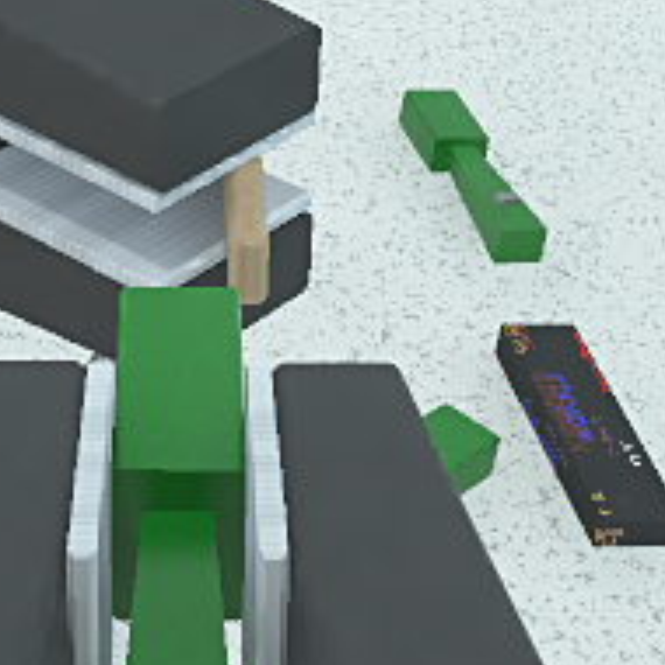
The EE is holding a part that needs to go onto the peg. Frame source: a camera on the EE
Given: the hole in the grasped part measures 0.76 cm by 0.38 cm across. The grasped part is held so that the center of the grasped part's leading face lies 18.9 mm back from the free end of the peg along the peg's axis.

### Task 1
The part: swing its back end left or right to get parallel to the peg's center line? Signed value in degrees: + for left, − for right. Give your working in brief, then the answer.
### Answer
Leading end at (179, 356)
30 mm back along its center line: (177, 639)
If it were straight, that would be at (184, 642)
The difference has a component of 7.2 px left
At about 16.37 px/mm, that's 7.2 / 16.37 = 0.4 mm
Its back end leans asin(0.4 / 30) = 1° that way, so its leading end points right
Answer: -1

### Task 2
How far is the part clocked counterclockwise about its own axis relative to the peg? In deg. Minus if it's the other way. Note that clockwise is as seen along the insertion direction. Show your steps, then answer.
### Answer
Across its leading end, its midline runs from (120, 355) to (238, 356)
Matched to the peg, that would run from (120, 355) to (238, 356)
So it's rolled about 0°
Answer: 0

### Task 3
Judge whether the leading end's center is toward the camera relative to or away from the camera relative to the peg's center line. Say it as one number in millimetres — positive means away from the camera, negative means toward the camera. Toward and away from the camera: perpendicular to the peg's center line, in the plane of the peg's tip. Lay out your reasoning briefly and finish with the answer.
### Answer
Leading end at (179, 356), peg at (249, 274)
Gap along the axis ≈ 18.9 mm
Pushed straight on, it lands at (177, 220)
Its miss has a component of 57.3 px toward the camera
Scale that way ≈ 10.38 px/mm
Offset = 57.3 / 10.38 = 5.5 mm
Answer: -5.5

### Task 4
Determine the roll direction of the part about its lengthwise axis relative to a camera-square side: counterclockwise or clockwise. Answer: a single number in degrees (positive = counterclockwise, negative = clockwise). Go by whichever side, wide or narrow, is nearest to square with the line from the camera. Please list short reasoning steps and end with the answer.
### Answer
Across its leading end, its midline runs from (120, 355) to (238, 356)
Square to the camera, that would run from (120, 355) to (238, 356)
So it's rolled about 0°
Answer: 0

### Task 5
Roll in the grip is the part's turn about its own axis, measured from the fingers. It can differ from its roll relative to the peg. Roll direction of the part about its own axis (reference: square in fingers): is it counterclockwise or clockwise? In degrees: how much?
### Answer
0°

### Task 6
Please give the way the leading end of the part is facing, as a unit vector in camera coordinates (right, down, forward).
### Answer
[0.00, -0.47, 0.88]

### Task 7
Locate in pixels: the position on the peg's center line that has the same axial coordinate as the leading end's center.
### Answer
(258, 413)
